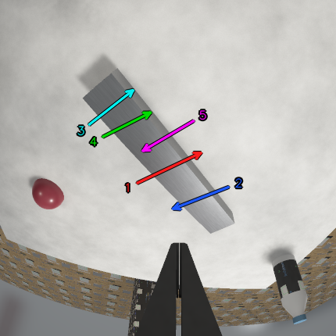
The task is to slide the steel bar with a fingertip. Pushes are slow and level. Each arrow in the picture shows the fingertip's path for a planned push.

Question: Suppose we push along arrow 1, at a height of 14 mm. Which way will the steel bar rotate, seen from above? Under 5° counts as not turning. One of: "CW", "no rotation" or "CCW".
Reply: CW
